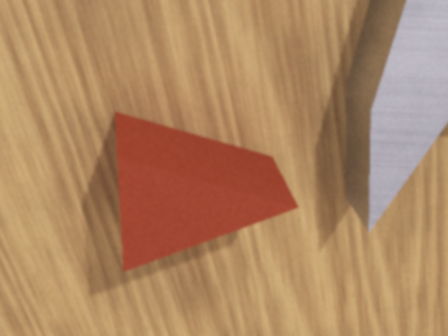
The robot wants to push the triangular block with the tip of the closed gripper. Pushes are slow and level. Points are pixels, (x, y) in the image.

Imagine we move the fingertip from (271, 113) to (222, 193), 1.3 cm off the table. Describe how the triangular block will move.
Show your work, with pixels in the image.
In the image, it goes mostly down.
The center of mass is at (173, 187). Projected to the push's height, it's at (171, 177).
The push's line passes right of the center of mass.
Pushing down, right of the center of mass, turns it clockwise.
Answer: It slides, and turns clockwise by about 30° (seen from above).
